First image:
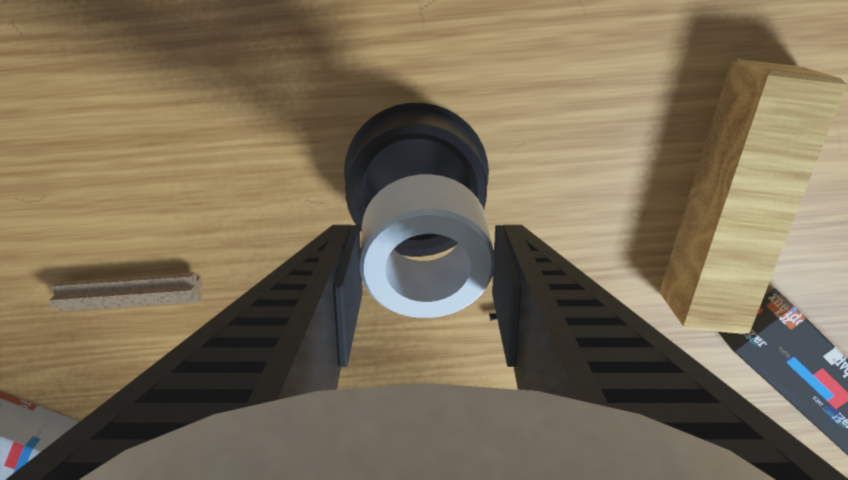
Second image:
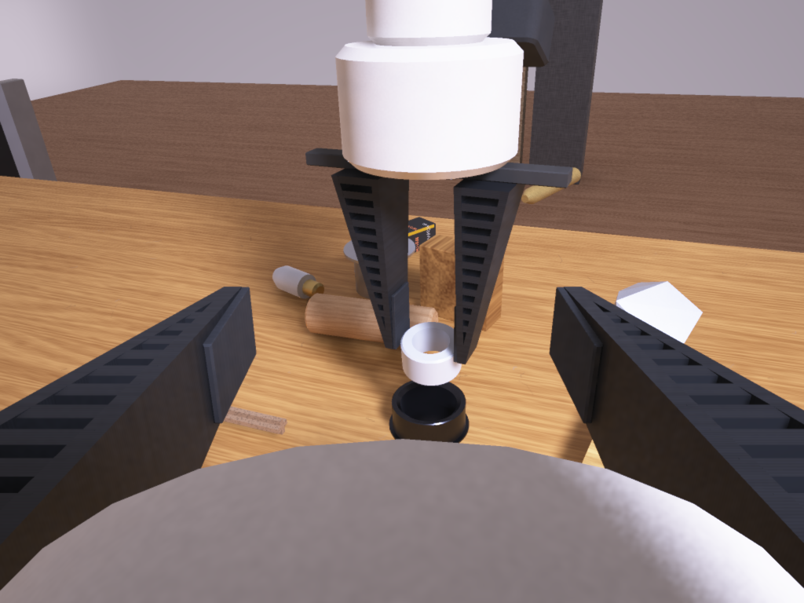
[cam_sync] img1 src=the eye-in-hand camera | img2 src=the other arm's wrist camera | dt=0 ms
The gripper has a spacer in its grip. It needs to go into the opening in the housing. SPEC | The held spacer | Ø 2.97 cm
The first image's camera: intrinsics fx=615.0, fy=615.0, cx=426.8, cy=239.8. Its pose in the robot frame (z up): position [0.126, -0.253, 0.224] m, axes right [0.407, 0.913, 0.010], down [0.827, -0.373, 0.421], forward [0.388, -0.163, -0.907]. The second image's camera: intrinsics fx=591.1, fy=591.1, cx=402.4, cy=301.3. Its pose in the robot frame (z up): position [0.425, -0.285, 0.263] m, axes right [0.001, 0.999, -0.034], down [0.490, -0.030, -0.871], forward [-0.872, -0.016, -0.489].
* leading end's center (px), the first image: (424, 229)
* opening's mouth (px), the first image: (416, 193)
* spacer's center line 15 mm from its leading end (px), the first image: (427, 266)
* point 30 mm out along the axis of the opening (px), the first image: (415, 240)
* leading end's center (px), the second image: (431, 363)
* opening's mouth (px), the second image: (428, 399)
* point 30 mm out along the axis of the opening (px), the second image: (427, 352)
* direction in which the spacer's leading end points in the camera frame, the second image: [0.06, 0.77, 0.63]
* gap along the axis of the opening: 23.6 mm
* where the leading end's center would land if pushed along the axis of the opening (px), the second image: (432, 400)
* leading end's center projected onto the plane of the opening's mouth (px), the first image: (423, 194)

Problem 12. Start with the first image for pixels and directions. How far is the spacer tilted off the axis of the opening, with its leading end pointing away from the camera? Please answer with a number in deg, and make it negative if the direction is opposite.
-10

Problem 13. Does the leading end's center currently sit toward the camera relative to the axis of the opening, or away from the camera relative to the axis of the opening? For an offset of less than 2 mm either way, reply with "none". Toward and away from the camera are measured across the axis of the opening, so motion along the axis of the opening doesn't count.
none

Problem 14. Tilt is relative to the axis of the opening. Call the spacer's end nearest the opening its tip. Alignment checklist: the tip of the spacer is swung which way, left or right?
left

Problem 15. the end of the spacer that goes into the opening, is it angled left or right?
left

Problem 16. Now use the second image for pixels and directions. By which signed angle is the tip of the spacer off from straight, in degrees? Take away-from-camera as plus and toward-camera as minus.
+10°

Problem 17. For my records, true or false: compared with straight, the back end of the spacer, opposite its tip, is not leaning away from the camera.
True

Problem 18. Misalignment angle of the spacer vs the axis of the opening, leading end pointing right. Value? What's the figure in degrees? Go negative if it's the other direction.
1
